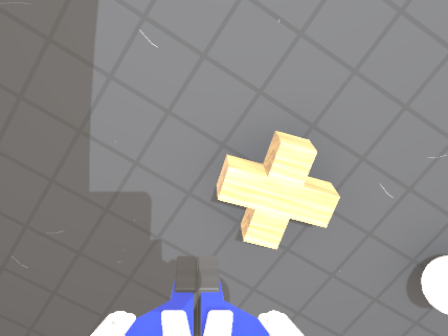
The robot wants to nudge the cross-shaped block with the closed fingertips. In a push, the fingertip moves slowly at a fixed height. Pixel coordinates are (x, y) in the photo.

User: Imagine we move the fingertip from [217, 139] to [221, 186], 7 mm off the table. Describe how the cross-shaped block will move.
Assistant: It slides, and turns counterclockwise by about 30° (seen from above).
